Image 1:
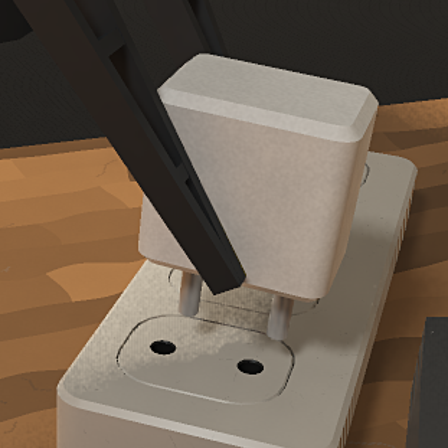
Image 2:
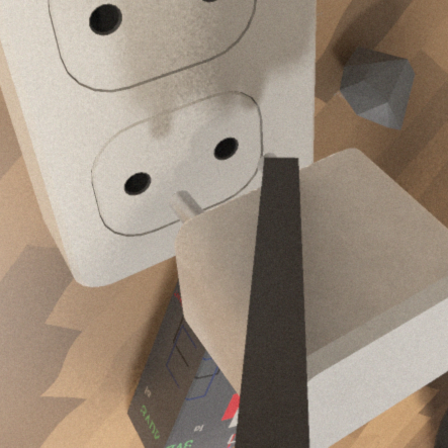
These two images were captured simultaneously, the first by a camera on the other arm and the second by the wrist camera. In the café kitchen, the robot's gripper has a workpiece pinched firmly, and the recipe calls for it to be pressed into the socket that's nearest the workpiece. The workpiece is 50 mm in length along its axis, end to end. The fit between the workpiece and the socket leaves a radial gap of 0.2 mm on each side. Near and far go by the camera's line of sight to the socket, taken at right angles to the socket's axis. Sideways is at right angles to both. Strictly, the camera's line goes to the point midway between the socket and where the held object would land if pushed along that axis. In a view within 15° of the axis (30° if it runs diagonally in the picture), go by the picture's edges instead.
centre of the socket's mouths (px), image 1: [206, 357]
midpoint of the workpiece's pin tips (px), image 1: [231, 324]
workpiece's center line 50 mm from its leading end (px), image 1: [269, 89]
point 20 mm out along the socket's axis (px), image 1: [214, 273]
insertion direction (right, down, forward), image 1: [-0.06, 0.84, 0.54]
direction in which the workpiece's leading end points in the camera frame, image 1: [-0.10, 0.83, 0.55]
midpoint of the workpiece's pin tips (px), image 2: [222, 178]
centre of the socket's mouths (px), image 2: [182, 166]
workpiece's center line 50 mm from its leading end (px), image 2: [391, 368]
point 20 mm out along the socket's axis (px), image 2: [231, 230]
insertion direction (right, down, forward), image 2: [-0.52, -0.58, 0.62]
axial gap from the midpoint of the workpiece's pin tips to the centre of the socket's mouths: 8 mm
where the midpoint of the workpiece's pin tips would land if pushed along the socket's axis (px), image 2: [202, 153]
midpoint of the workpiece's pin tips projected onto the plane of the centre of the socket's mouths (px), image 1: [228, 358]
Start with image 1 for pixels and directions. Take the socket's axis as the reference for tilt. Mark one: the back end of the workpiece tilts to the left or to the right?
right
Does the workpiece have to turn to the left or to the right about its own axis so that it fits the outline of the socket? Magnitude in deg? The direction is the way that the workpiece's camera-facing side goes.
right, 1°
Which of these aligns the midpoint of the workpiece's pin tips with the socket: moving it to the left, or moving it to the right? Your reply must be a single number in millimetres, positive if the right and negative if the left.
-5
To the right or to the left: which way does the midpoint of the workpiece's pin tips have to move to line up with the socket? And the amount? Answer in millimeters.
left, 5 mm
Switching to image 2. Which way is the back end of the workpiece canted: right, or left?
It's canted right.
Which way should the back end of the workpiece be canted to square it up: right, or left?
It should be canted left.
